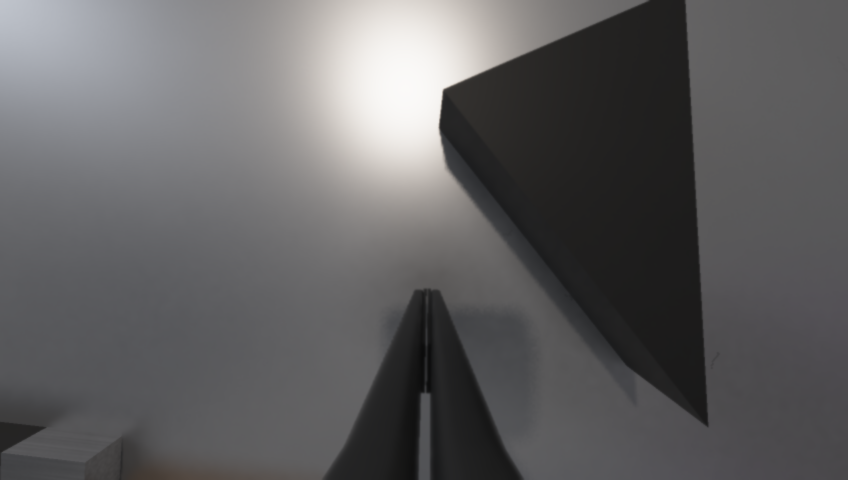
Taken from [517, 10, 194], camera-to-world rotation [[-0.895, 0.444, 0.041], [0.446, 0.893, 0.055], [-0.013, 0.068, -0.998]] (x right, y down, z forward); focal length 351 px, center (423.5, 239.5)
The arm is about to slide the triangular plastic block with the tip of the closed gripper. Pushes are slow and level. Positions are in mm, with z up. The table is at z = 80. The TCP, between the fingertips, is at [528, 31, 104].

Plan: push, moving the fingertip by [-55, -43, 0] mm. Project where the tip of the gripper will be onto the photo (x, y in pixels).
[546, 59]

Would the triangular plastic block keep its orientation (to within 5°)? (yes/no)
no

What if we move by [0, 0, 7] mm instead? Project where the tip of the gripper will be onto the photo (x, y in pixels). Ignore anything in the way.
[426, 317]
